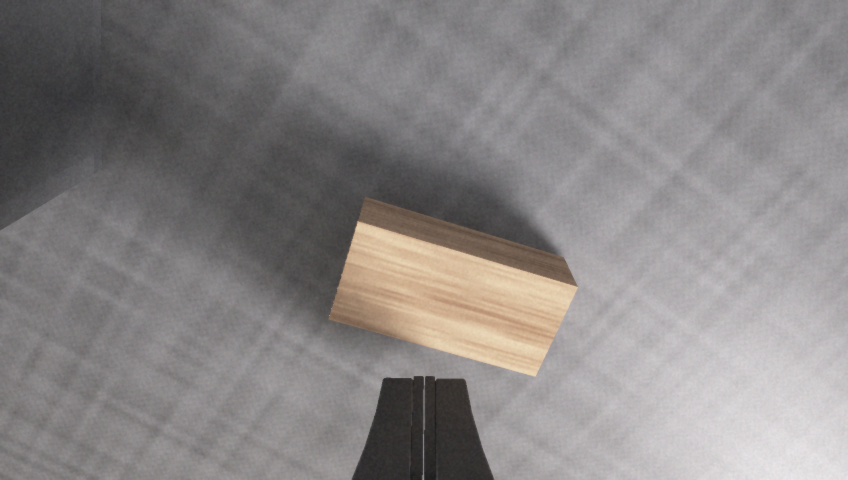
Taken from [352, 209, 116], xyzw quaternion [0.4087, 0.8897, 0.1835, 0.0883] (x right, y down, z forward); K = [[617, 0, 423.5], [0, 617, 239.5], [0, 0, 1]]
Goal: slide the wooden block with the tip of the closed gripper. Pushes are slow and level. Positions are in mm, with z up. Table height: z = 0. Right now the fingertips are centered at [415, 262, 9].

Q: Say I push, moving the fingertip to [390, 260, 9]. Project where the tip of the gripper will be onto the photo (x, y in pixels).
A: [500, 313]

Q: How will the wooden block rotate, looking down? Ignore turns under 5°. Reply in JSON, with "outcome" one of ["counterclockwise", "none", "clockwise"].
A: {"outcome": "counterclockwise"}

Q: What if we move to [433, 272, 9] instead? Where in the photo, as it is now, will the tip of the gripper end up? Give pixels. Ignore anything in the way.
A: [405, 469]
